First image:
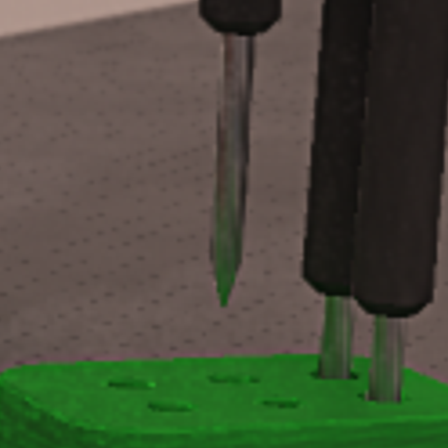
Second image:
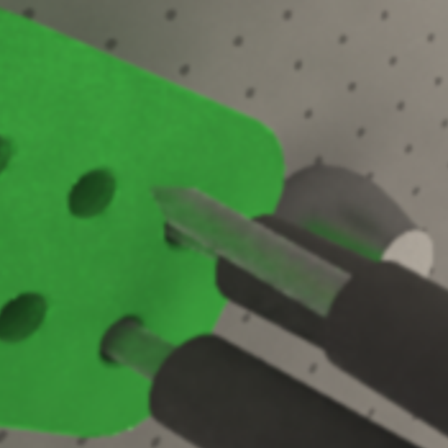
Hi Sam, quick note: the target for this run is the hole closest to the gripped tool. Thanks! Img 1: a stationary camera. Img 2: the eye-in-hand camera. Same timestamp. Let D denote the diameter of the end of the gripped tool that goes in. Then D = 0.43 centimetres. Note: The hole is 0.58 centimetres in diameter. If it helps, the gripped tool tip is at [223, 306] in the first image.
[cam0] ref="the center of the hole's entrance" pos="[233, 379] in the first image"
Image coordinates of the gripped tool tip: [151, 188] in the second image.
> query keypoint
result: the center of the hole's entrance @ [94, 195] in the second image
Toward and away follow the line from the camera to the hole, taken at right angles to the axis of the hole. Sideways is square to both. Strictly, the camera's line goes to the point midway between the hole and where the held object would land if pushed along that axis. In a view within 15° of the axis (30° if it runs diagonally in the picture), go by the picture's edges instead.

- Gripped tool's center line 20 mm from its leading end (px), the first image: [232, 154]
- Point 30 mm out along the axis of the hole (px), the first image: [251, 147]
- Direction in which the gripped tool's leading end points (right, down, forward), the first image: [-0.07, 1.00, 0.07]
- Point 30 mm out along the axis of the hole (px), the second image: [263, 280]
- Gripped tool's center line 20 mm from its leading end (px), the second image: [257, 249]
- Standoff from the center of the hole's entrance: 8.8 mm
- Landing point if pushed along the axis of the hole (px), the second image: [105, 166]
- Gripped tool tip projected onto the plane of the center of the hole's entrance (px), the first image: [218, 374]
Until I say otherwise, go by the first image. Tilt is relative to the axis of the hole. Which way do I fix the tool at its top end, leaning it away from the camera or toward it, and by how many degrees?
Away from the camera, 3°
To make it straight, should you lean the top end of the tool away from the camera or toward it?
away
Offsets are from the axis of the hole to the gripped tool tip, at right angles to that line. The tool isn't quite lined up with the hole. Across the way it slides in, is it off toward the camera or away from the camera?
away
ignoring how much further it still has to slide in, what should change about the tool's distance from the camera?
make it closer
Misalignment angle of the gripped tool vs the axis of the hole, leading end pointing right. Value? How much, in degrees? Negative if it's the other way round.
1
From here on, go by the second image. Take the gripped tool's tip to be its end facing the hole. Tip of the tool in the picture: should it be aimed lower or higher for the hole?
lower
